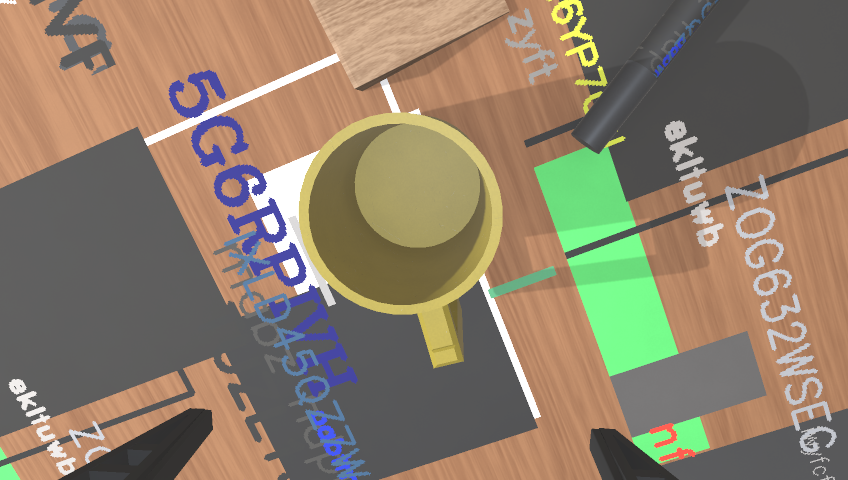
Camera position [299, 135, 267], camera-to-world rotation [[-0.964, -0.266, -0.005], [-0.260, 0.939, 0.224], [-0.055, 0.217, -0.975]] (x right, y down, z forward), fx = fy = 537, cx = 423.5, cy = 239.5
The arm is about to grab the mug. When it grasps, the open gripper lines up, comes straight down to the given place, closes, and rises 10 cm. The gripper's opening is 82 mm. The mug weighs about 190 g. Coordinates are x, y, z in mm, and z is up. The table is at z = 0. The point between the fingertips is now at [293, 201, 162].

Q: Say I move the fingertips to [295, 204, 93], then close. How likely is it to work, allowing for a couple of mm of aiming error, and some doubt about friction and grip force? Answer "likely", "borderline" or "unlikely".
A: unlikely
